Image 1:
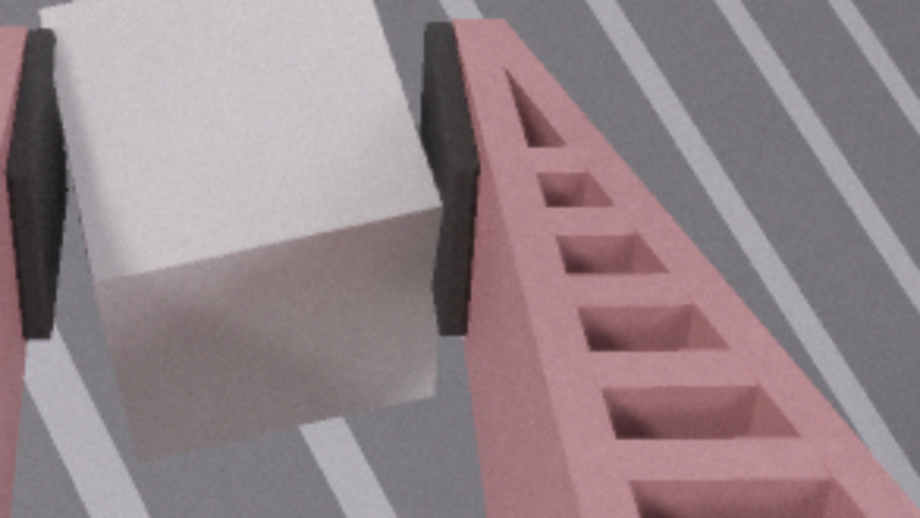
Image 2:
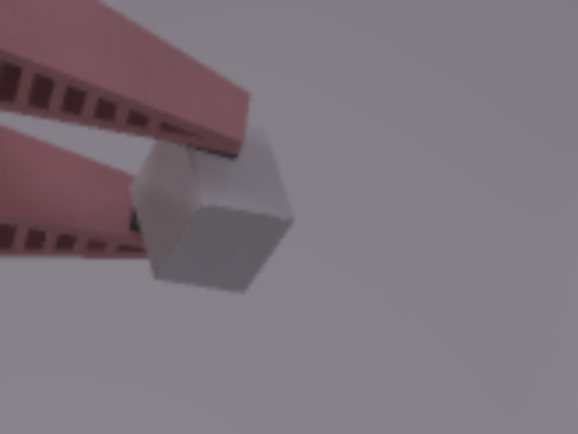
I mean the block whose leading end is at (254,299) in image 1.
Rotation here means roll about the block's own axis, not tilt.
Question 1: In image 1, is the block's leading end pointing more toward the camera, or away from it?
away
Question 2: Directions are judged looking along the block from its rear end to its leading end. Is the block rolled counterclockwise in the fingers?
yes
